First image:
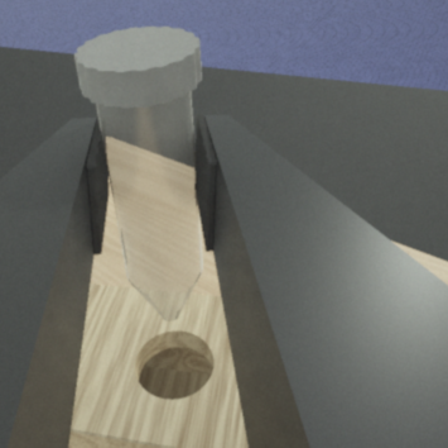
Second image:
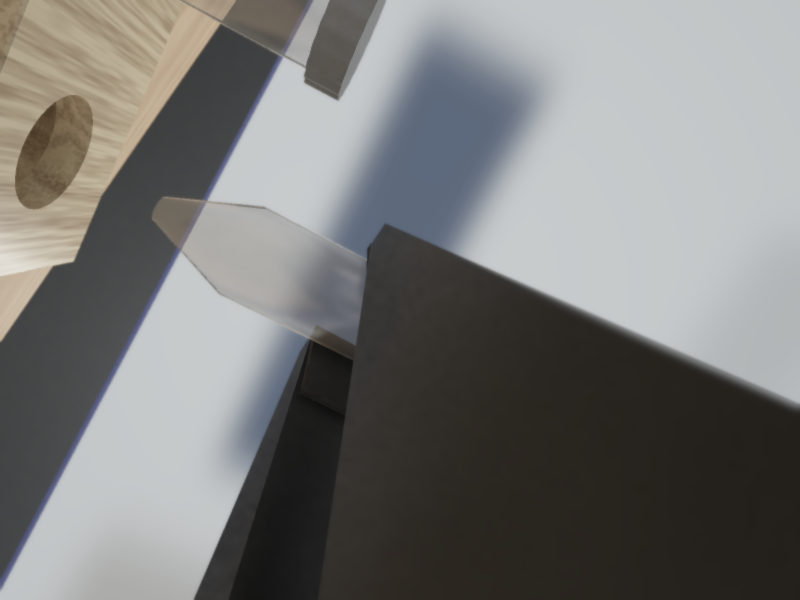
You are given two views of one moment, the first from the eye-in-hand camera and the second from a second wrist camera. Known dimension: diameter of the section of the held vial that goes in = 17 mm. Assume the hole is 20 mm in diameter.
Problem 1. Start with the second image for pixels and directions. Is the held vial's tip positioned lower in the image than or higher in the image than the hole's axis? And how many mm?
Lower, 1 mm
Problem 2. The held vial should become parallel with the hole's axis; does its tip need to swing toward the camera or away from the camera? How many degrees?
Toward, 1 degree
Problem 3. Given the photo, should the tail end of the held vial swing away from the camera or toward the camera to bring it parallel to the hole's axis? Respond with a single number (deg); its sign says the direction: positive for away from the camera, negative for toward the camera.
1
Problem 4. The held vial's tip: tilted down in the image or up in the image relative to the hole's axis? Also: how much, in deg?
Up, 2 degrees
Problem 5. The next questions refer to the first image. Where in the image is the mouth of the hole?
(174, 362)
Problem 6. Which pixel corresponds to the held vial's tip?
(170, 314)
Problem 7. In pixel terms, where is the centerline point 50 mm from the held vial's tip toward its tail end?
(147, 127)
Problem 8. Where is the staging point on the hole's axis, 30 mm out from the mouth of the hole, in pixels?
(160, 273)
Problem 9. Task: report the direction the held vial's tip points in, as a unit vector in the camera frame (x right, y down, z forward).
[0.09, 0.85, 0.51]
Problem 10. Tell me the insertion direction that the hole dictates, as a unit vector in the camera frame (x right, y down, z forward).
[0.11, 0.87, 0.48]
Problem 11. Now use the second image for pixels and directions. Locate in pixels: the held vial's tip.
(158, 208)
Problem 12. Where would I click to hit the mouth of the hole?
(57, 153)
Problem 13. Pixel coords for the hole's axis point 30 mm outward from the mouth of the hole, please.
(231, 235)
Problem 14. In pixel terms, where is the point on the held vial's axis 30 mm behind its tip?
(320, 289)
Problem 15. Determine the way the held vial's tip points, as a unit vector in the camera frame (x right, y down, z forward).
[-0.88, -0.45, -0.14]
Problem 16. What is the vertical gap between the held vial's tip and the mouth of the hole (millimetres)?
18 mm
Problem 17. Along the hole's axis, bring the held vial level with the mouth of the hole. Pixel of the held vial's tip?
(54, 158)
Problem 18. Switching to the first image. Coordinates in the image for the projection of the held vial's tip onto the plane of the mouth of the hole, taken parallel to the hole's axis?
(177, 364)
